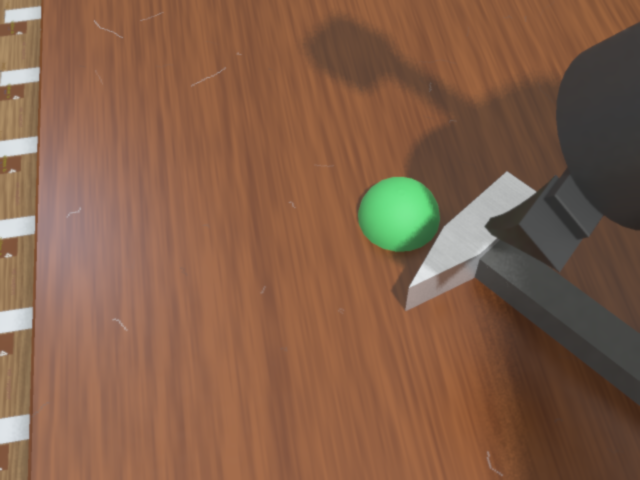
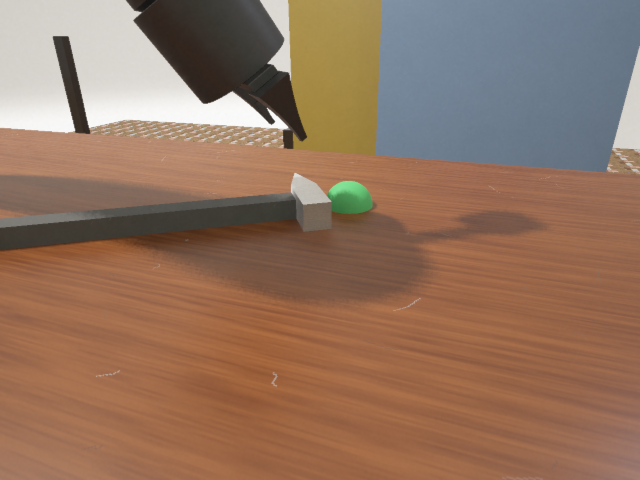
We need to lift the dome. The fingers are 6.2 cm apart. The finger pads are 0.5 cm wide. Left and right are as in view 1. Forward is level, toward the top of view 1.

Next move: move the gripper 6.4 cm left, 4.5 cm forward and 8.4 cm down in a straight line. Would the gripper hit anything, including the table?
Yes.
